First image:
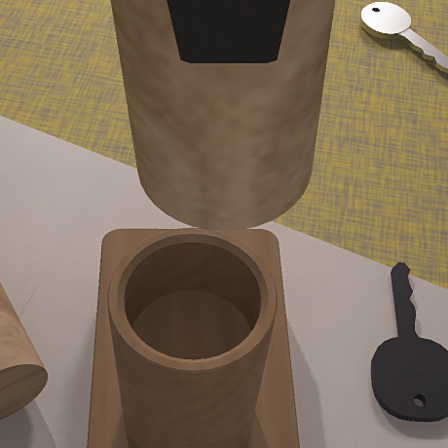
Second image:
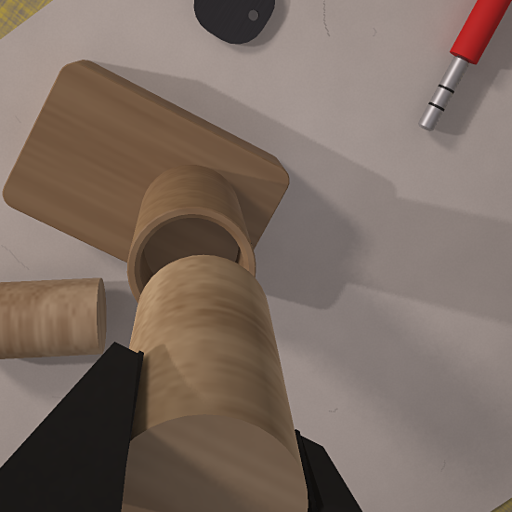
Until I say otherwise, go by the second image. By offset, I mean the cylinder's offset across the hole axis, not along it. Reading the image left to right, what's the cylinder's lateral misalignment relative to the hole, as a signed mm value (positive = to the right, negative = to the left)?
+2.2 mm
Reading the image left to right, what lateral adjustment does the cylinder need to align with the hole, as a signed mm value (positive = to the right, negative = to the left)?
-2.2 mm
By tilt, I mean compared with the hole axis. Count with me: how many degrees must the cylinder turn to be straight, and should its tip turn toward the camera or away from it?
3 degrees, away from the camera.
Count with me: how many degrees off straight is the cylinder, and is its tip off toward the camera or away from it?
3 degrees, toward the camera.
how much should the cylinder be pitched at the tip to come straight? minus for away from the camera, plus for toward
-3°
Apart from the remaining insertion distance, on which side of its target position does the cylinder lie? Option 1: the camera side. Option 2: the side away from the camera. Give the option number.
1
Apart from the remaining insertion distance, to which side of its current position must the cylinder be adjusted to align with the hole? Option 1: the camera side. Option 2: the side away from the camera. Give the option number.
2
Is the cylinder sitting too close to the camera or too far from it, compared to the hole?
Too close
